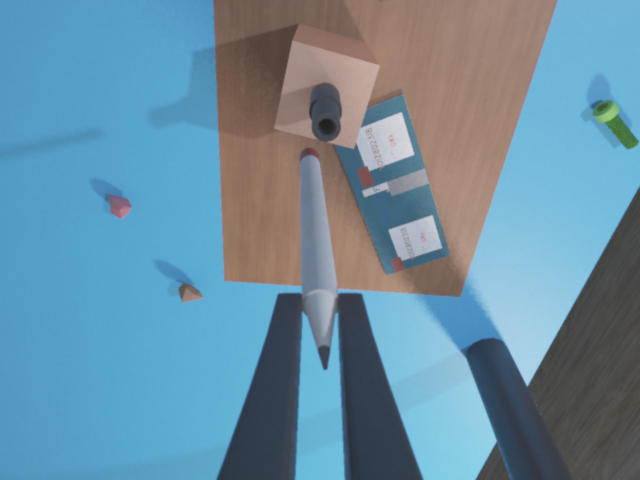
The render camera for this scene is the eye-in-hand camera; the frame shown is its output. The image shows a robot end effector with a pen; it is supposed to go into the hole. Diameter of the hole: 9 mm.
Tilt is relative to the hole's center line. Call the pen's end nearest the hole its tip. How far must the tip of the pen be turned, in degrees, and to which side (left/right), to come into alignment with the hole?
2 degrees, right
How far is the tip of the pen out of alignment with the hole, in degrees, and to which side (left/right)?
2 degrees, left
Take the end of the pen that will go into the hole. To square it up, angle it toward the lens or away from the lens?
Toward the lens
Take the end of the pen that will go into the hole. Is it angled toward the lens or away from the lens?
Away from the lens
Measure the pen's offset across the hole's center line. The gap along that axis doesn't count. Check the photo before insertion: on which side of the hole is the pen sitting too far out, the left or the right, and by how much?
The left, 8.4 mm
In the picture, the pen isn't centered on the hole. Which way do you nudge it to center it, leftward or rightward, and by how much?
Rightward, 8.4 mm
